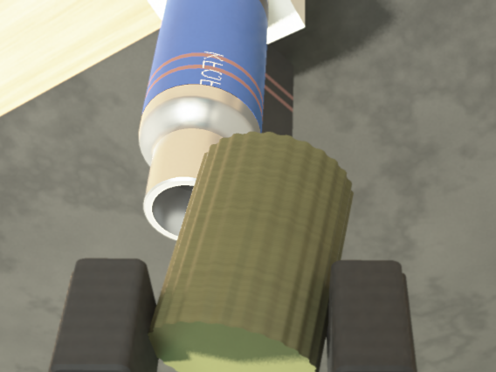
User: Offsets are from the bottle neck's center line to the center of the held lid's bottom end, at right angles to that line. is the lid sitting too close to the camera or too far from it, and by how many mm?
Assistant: too close to the camera, 18.7 mm

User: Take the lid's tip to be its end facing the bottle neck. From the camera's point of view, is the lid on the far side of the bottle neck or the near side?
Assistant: The near side

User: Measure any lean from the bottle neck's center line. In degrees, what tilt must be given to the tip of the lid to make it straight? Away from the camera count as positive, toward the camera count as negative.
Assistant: +11°

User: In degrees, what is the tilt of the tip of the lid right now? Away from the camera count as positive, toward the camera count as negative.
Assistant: -11°

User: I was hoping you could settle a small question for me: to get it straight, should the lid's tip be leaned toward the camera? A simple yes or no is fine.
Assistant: No

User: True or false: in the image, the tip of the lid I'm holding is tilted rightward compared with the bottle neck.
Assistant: True

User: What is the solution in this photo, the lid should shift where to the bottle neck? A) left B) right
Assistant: A

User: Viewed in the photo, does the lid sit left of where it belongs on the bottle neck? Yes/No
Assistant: No
